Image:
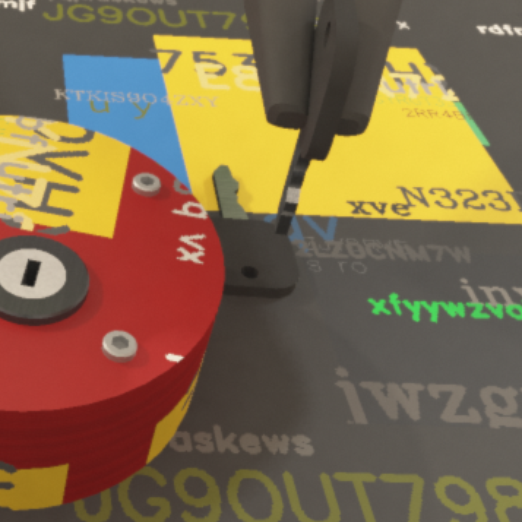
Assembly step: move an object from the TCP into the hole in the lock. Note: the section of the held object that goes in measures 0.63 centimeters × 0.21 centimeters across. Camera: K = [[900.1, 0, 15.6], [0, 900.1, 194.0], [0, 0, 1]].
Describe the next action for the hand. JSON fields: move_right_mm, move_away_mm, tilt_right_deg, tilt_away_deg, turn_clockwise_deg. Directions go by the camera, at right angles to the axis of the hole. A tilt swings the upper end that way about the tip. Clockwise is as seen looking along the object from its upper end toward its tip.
{"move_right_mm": -40.9, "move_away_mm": -18.6, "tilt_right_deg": 2, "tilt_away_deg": 1, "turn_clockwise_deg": 0}
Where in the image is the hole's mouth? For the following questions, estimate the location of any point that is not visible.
[31, 273]
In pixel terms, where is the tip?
[280, 230]
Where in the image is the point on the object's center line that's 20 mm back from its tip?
[306, 141]
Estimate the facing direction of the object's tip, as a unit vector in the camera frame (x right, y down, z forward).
[-0.02, 0.76, 0.65]
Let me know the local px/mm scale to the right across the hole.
5.7
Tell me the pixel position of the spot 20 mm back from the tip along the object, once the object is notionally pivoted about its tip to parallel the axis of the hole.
[311, 140]
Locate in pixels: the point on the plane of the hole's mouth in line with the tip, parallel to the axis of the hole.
[272, 256]
